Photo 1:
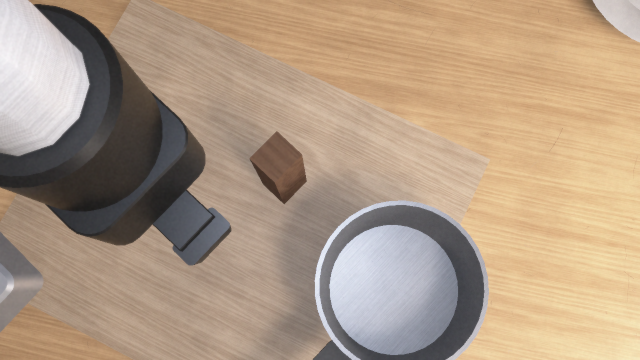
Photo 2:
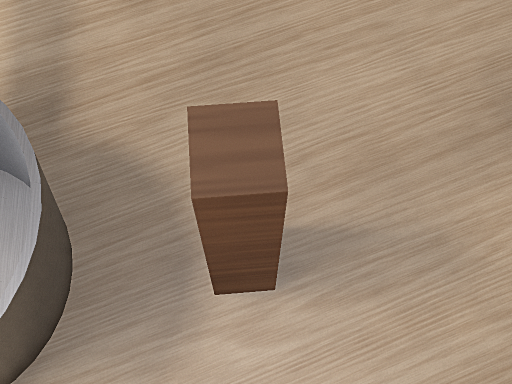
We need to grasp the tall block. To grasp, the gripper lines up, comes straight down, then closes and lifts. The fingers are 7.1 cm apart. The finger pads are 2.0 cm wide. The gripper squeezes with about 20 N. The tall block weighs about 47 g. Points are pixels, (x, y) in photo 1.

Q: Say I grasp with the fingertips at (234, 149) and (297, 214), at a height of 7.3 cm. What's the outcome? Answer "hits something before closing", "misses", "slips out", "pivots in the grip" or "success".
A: success
